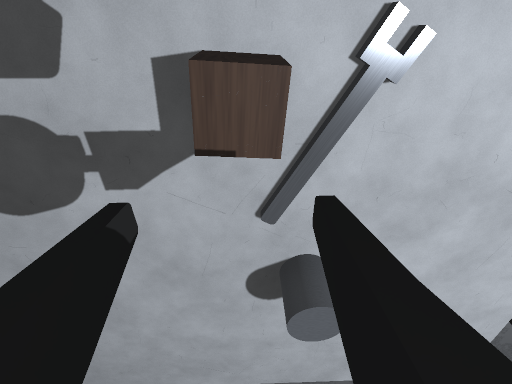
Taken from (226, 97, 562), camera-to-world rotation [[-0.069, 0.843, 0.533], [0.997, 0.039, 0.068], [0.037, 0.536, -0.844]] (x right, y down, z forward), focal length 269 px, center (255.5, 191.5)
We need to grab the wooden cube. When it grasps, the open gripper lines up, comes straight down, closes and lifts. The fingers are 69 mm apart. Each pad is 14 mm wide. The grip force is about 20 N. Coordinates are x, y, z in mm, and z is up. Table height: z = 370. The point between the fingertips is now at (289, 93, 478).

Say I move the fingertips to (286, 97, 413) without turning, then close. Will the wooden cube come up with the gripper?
Yes

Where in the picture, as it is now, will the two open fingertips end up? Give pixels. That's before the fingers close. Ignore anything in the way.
(180, 143) and (298, 140)

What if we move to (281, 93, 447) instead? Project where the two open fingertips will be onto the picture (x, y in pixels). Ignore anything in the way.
(155, 161) and (302, 156)

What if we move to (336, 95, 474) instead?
(157, 286) and (298, 280)

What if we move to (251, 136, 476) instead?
(253, 123) and (460, 117)

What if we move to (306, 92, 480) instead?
(138, 250) and (305, 243)

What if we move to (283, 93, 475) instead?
(137, 198) and (315, 192)

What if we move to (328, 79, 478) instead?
(117, 282) and (268, 276)

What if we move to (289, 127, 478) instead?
(224, 218) and (398, 212)

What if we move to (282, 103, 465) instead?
(167, 183) and (333, 177)
